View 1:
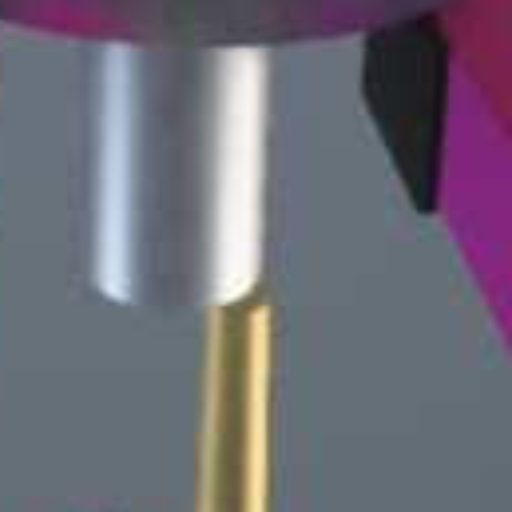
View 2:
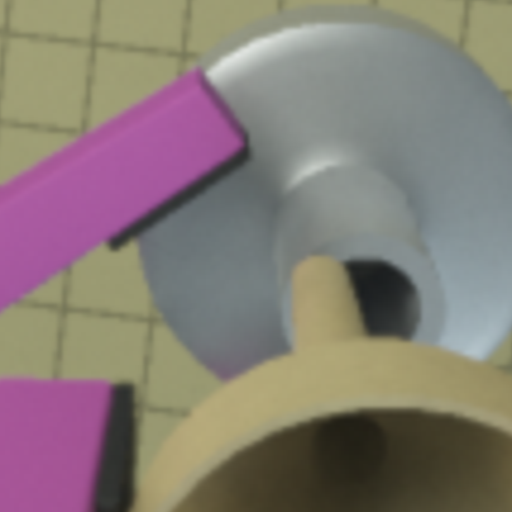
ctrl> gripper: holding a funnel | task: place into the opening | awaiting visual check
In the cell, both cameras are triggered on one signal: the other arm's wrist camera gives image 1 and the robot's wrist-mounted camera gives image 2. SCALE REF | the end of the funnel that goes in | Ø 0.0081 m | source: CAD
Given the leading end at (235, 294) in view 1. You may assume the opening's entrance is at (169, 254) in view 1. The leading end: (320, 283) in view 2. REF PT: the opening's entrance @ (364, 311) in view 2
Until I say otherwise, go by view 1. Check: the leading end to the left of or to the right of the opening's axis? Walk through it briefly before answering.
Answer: Leading end at (235, 294), opening at (169, 254)
Gap along the axis ≈ 3.4 mm
Pushed straight in, it lands at (236, 264)
Its miss has a component of 67.8 px right
Scale that way ≈ 10.0 px/mm
Offset = 67.8 / 10.0 = 6.8 mm
=> right
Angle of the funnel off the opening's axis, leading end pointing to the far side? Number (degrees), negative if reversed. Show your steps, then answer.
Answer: Leading end at (235, 294)
20 mm back along its center line: (229, 466)
If it were straight, that would be at (229, 466)
The difference has a component of 0.0 px to the near side
At about 6.97 px/mm, that's 0.0 / 6.97 = 0.0 mm
Its back end leans asin(0.0 / 20) = 0° that way
=> 0
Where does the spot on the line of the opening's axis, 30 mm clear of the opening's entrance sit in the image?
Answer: (163, 508)
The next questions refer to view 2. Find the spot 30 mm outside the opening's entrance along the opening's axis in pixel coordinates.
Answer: (390, 415)
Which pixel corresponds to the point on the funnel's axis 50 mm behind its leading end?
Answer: (354, 478)
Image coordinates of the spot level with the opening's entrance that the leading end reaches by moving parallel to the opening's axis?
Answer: (318, 274)
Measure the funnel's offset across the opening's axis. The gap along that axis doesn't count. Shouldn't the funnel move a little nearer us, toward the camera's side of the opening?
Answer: No
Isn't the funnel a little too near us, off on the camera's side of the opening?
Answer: Yes
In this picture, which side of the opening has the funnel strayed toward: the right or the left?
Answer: It has strayed toward the left.
